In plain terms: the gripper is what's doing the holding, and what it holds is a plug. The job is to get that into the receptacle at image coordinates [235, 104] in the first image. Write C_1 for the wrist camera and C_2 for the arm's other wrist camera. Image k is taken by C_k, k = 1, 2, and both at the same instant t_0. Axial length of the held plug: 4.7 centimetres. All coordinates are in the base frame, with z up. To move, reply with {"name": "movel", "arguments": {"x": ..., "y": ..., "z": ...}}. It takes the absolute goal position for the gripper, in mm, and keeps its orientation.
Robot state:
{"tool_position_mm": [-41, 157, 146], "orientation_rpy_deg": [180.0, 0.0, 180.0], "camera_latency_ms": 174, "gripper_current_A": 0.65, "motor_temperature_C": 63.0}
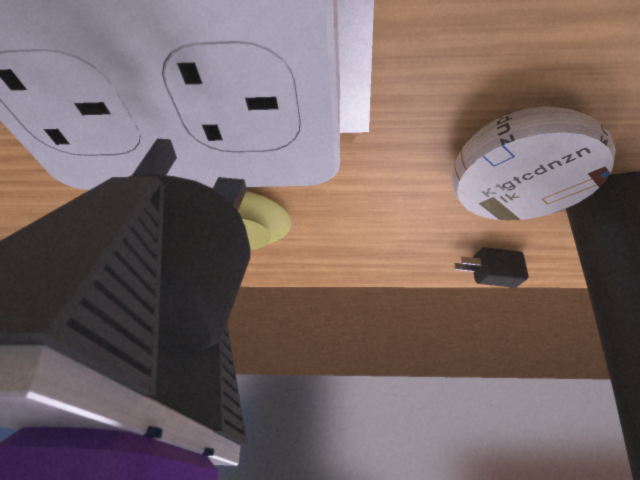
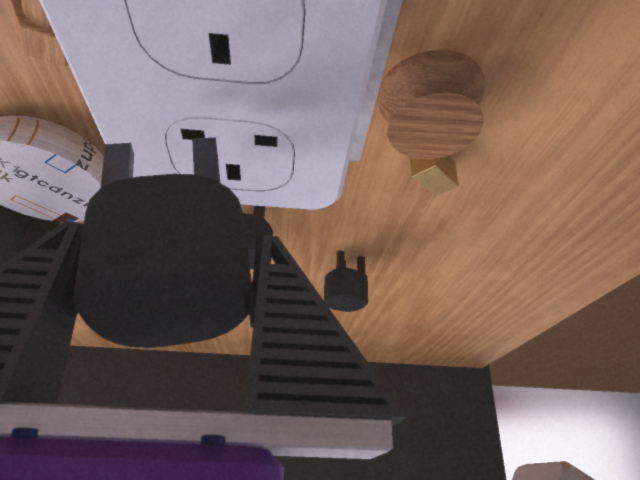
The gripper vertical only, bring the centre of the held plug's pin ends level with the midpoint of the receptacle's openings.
{"name": "movel", "arguments": {"x": -41, "y": 157, "z": 132}}
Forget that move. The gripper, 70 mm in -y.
{"name": "movel", "arguments": {"x": -41, "y": 87, "z": 146}}
